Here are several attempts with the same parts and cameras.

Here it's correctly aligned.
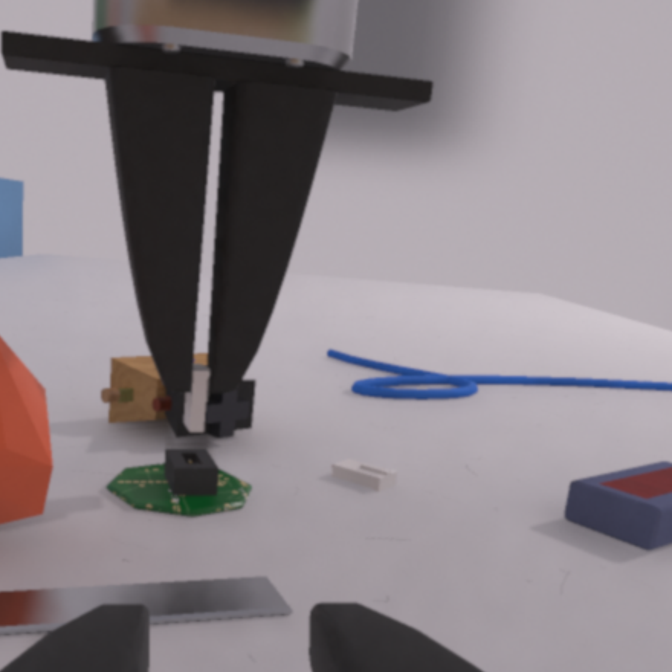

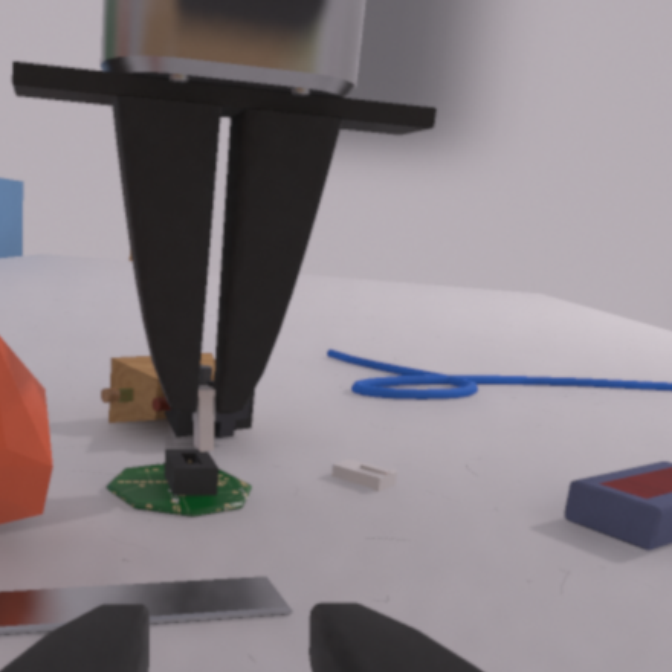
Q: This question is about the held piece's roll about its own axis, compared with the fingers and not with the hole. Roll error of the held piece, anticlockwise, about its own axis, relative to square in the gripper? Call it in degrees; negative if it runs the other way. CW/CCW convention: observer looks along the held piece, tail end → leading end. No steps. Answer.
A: 0

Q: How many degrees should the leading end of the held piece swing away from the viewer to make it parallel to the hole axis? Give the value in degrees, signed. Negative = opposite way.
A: +5

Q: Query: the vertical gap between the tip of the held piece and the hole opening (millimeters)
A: 3.4 mm

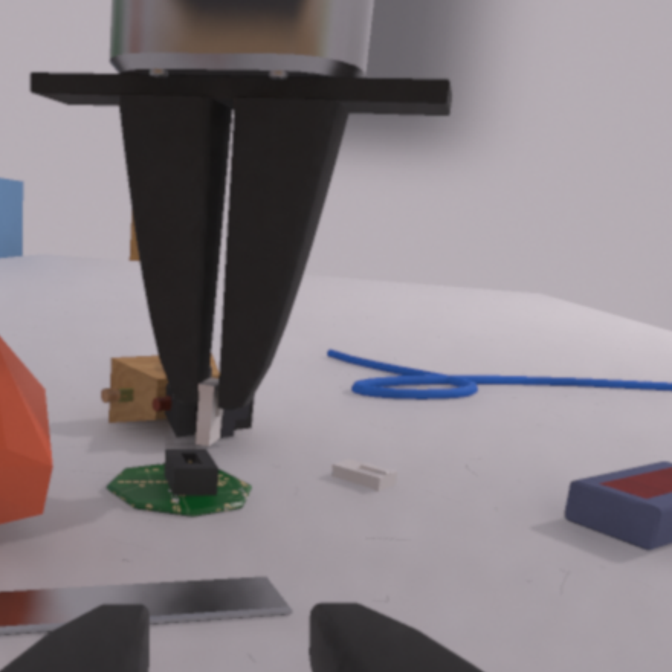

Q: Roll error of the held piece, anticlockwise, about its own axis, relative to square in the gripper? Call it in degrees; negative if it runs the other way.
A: 0

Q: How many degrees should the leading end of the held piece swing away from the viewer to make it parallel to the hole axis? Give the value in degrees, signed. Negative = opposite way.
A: 0

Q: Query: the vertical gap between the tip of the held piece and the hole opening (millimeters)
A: 5.7 mm

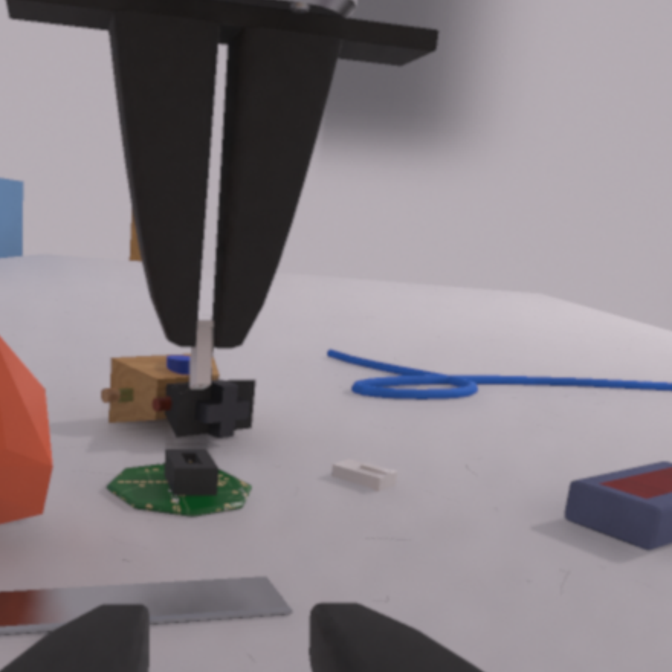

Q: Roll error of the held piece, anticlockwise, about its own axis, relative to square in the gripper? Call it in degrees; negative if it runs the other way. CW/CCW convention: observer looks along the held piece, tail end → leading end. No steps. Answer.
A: 0

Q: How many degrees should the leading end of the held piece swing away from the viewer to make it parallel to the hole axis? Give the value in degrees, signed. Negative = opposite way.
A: +20

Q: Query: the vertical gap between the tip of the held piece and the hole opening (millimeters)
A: 24.8 mm

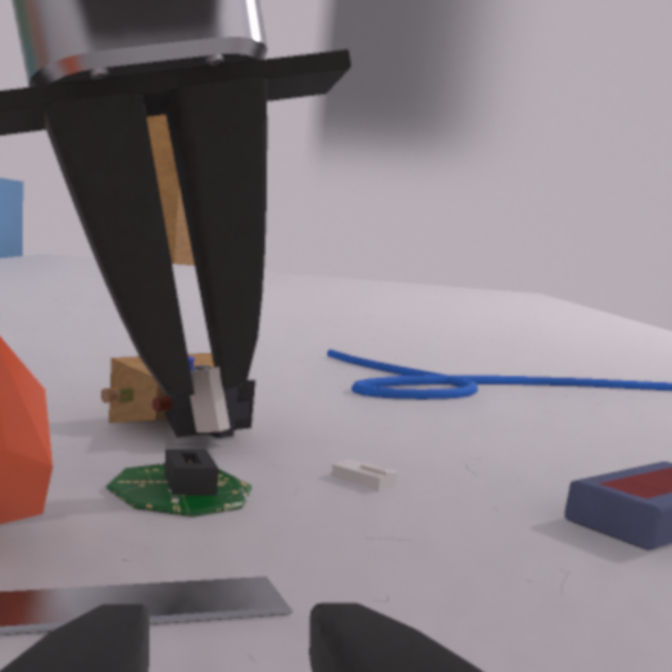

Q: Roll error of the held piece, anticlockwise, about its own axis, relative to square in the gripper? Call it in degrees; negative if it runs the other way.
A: +31

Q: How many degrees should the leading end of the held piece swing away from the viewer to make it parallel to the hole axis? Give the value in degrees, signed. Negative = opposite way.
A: +9

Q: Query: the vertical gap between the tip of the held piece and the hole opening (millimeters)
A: 10.0 mm
